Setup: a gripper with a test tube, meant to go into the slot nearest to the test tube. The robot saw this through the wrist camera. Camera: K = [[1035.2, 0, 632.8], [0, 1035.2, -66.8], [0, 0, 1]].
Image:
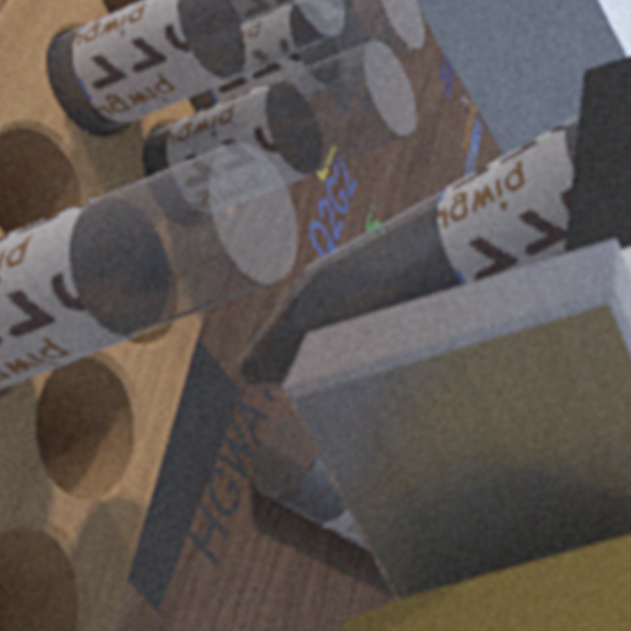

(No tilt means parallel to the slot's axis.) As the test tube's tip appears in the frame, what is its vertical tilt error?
Tip tilted down
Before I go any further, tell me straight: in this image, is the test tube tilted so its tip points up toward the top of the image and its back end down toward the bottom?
No
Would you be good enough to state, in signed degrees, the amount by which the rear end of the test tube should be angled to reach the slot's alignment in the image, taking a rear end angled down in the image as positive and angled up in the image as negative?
+7°
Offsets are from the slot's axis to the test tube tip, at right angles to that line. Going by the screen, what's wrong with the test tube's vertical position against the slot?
It's low
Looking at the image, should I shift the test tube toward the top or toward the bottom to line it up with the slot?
Shift it toward the top of the image.
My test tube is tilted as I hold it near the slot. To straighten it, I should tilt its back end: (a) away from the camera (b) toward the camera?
a
